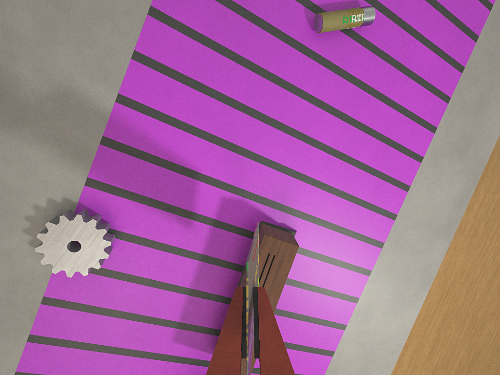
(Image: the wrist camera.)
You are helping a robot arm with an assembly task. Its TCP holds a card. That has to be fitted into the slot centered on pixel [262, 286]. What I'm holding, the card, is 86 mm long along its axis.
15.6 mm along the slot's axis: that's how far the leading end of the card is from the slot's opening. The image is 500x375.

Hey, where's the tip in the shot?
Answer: x=258, y=259

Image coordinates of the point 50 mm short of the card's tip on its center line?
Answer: x=253, y=288

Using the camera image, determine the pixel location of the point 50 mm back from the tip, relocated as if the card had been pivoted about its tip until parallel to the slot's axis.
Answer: x=259, y=291

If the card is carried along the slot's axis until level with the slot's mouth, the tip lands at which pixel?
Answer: x=257, y=252

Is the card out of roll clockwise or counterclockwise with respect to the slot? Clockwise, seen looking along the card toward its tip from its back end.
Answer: counterclockwise

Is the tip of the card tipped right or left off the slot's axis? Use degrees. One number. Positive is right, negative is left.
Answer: 4

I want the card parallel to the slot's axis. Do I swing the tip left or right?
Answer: left

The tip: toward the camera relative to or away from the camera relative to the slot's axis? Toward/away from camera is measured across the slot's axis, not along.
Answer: toward

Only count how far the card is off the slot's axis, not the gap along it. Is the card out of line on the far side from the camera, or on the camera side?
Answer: On the camera side, 28 mm.

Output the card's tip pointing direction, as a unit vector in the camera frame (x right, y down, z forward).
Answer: [0.08, -0.06, 0.99]

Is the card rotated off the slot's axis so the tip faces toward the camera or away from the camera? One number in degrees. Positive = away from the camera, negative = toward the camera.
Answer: 2

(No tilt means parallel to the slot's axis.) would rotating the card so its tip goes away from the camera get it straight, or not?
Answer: no

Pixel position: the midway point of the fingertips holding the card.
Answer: x=250, y=291

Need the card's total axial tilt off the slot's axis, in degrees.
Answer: 4°
